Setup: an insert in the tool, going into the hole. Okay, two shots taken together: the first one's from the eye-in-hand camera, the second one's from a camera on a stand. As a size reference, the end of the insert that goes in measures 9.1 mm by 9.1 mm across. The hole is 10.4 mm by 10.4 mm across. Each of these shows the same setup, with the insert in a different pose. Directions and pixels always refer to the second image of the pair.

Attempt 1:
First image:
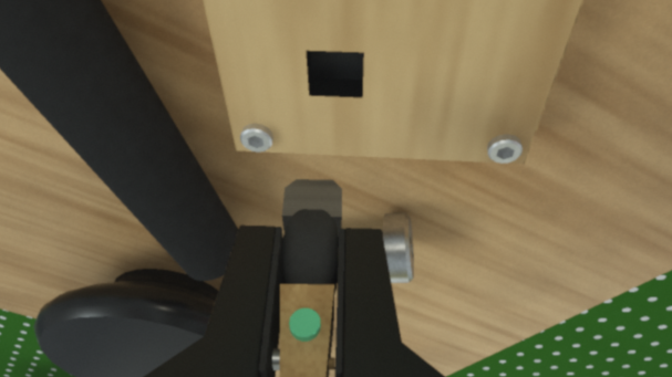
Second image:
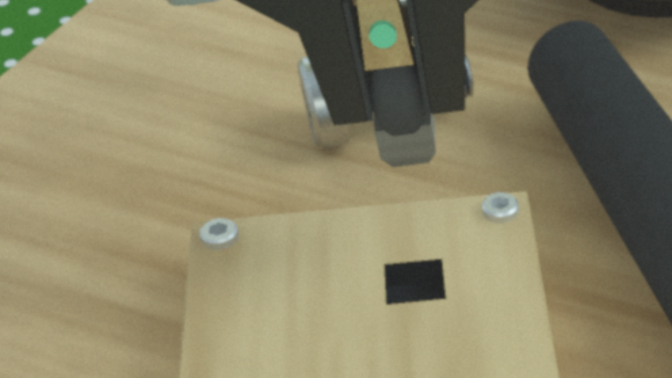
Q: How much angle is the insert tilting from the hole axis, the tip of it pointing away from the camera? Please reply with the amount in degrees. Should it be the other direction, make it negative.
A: -2
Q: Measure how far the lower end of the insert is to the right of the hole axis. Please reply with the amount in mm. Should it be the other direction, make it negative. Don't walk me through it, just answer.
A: +2.0
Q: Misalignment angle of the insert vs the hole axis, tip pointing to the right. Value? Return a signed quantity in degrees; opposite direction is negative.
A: +4
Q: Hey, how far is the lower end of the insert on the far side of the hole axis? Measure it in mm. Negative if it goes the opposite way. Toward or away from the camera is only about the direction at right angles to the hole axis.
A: +7.2

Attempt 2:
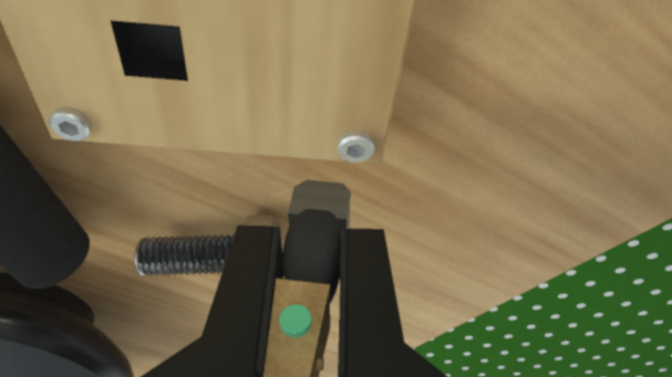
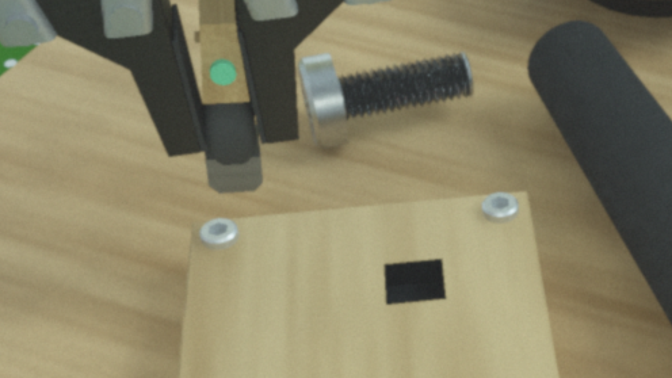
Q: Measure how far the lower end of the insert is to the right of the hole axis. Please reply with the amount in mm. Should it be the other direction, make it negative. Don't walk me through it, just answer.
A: -27.0
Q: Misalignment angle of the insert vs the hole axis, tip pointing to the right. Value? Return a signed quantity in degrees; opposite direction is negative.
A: -6
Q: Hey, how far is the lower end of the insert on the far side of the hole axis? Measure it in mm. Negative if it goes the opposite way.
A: +20.3

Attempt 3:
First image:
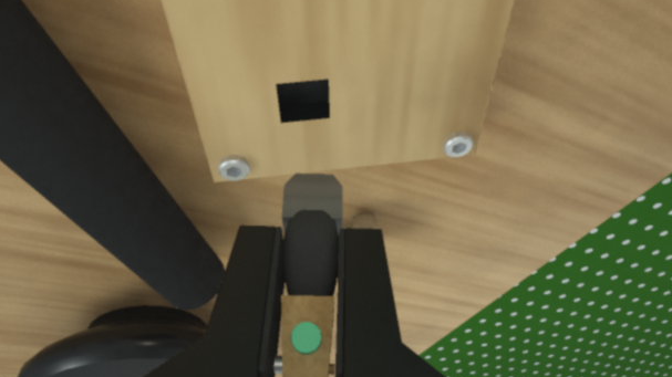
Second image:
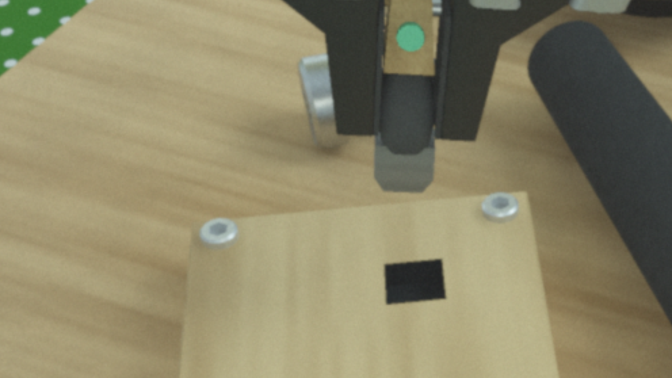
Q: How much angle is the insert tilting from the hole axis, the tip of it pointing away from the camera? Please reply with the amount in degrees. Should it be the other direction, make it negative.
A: -11
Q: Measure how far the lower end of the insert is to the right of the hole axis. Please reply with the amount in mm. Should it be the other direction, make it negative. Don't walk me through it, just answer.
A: +0.1
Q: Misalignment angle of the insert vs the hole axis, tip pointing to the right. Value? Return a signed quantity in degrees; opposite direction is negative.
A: -9
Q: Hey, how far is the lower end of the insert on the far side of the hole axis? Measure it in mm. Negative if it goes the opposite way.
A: -4.3

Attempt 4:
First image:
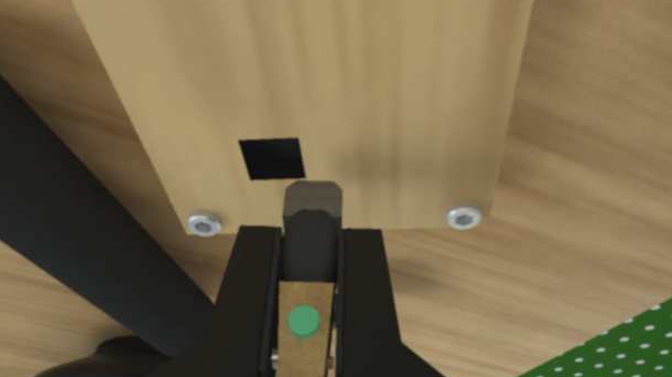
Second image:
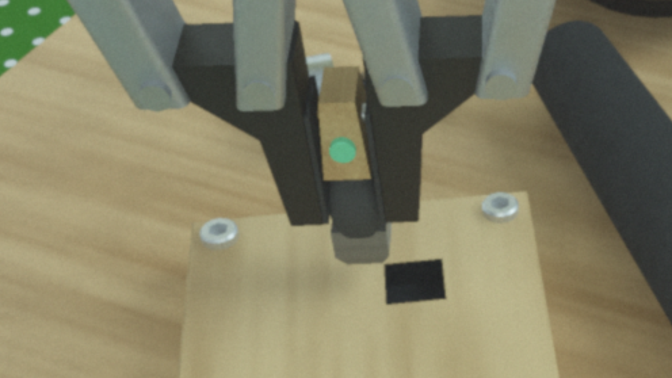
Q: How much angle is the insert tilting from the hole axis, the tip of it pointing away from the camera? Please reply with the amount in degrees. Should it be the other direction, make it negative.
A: 0
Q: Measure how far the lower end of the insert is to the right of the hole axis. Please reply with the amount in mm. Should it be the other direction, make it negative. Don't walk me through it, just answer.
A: -7.5
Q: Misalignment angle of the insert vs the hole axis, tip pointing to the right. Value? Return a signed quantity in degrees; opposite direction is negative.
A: 0
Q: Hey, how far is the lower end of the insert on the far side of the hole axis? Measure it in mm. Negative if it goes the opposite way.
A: +2.2

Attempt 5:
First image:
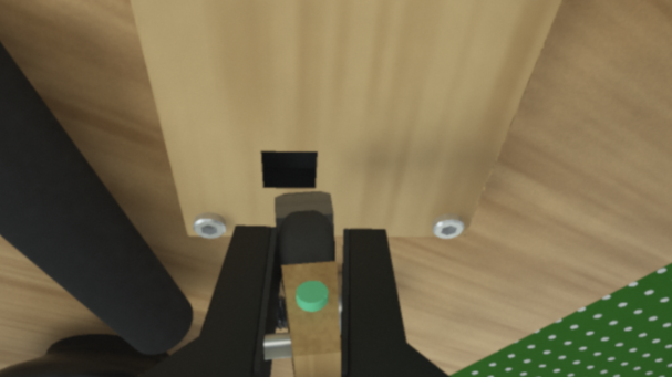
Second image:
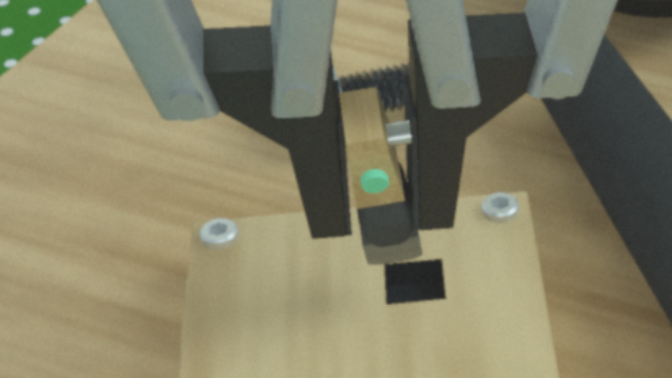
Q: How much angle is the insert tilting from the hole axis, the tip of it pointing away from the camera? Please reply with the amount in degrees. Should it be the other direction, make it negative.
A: +14
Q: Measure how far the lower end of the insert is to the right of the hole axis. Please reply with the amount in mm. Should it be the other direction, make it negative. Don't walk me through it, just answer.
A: -2.6
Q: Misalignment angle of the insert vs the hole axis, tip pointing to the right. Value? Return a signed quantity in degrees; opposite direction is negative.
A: +3
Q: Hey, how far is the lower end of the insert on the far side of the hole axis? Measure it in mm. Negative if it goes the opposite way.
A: -3.2
